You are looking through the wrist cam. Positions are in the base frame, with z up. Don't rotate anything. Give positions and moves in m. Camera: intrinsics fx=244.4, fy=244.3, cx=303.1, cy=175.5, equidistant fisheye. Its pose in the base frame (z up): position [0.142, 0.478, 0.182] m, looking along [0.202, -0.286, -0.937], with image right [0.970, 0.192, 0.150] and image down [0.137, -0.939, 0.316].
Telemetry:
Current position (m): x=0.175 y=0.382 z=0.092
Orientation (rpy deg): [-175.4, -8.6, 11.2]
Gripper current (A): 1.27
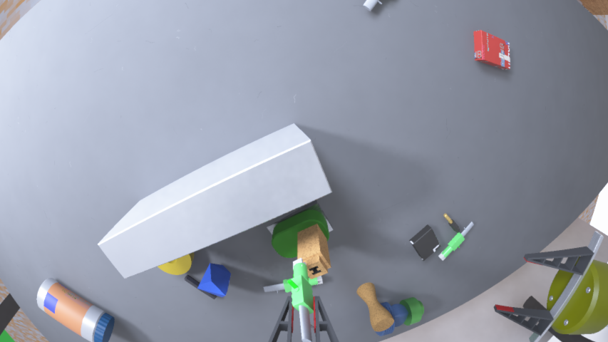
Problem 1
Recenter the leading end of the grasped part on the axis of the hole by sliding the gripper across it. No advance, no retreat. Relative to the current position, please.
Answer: x=0.012 y=-0.007 z=0.001
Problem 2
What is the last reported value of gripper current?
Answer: 1.27 A
